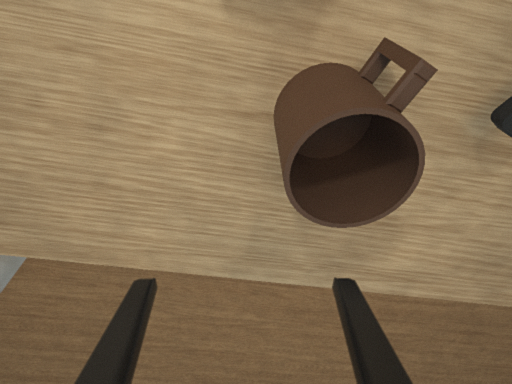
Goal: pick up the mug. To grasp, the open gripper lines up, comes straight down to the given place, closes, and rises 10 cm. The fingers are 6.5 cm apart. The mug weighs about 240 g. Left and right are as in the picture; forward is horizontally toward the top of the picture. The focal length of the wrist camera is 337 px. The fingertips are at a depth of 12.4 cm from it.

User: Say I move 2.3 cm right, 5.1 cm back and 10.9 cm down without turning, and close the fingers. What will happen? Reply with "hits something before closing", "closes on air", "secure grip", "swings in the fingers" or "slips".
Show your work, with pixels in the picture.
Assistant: Open fingertips: (234, 209) and (323, 210)
Their height above the table: 7.0 cm
Way in: a finger hits the mug at (334, 227).
Answer: hits something before closing

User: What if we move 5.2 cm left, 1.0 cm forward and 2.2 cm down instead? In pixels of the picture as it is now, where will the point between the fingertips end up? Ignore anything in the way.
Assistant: (117, 225)

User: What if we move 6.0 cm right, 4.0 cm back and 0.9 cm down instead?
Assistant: (377, 321)

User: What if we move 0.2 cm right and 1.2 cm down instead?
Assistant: (250, 259)

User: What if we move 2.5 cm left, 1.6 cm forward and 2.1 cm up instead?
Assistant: (156, 302)
